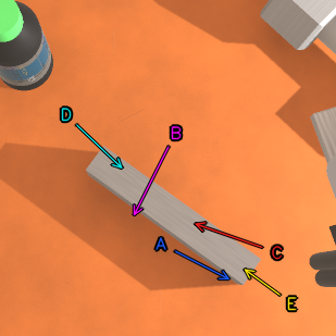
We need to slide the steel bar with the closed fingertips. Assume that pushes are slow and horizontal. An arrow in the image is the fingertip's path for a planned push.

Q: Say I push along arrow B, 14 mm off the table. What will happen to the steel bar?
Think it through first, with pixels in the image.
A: The push goes from (168, 146) to (134, 214).
In the image, it goes mostly down.
The center of mass is at (171, 215).
The push's line passes left of the center of mass.
Pushing down, left of the center of mass, turns it counterclockwise.
Answer: It slides, and turns counterclockwise by about 25° (seen from above).
